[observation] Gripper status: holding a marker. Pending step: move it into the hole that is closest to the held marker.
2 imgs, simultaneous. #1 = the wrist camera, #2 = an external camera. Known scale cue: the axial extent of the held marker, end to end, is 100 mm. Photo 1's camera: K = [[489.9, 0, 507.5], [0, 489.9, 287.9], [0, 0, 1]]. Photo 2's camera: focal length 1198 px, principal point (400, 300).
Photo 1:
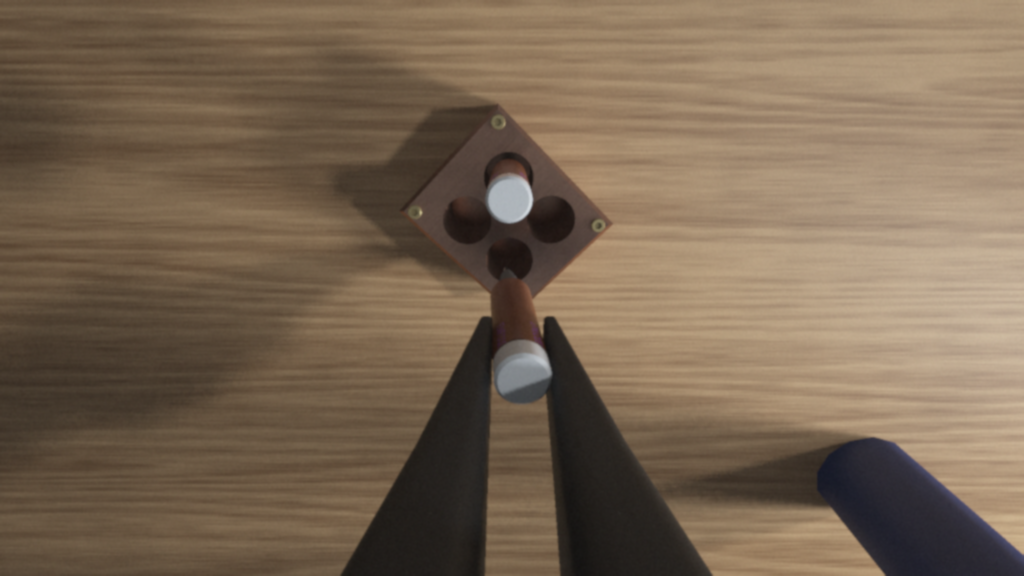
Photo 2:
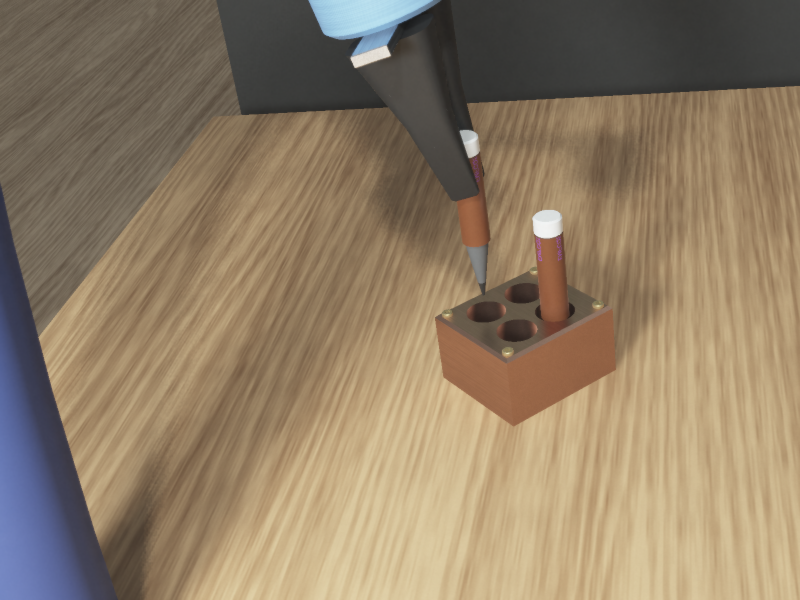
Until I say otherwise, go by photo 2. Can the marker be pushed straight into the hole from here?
No. Swing the marker's back end 2.7° farther from the camera, pivoting on its leading end. Then push it straight in.
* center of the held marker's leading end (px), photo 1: (506, 268)
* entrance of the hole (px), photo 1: (509, 260)
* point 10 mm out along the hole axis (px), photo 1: (509, 266)
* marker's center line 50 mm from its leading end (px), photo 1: (512, 310)
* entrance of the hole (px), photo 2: (486, 311)
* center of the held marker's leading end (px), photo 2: (483, 294)
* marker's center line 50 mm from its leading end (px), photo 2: (473, 218)
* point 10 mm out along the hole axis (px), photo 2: (484, 296)
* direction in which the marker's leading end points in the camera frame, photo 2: [0.15, 0.82, 0.55]
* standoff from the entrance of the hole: 10.7 mm
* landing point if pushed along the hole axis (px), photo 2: (485, 310)
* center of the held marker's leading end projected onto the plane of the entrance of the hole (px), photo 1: (506, 261)
